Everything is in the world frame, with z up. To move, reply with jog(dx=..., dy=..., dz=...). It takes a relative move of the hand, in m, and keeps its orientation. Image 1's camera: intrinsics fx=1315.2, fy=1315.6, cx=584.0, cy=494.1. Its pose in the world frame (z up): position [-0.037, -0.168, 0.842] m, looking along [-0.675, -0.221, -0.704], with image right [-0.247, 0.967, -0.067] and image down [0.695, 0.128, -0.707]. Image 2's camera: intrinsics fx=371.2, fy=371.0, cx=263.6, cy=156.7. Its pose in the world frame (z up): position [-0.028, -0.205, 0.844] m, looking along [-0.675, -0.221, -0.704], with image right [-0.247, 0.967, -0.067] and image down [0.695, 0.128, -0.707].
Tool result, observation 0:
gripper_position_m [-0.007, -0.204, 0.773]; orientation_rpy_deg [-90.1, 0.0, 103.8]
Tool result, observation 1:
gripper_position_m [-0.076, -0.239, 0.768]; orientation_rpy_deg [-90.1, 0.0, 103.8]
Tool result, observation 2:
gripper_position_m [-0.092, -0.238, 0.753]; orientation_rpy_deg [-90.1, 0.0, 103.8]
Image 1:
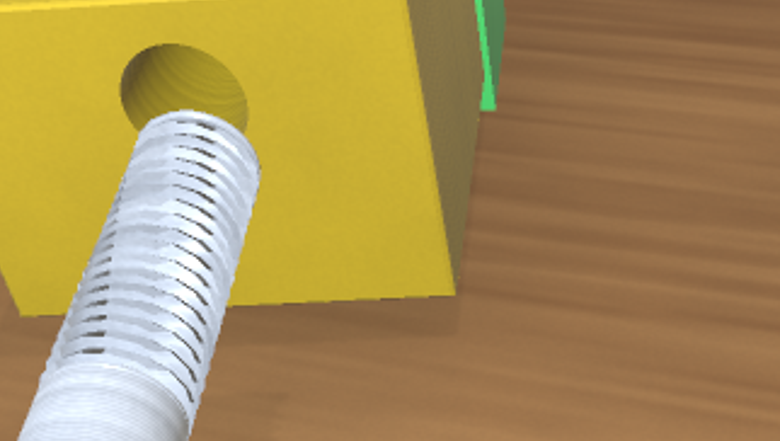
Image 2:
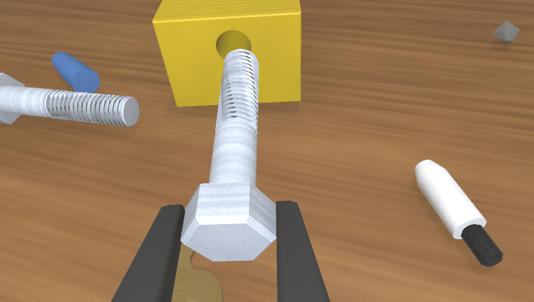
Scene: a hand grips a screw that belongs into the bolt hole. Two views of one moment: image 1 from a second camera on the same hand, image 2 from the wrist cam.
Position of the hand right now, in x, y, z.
[-0.092, -0.238, 0.753]

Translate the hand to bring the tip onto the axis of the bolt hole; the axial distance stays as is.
jog(dx=0.001, dy=-0.004, dz=0.002)

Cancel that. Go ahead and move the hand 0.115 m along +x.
jog(dx=0.115, dy=0.000, dz=0.000)
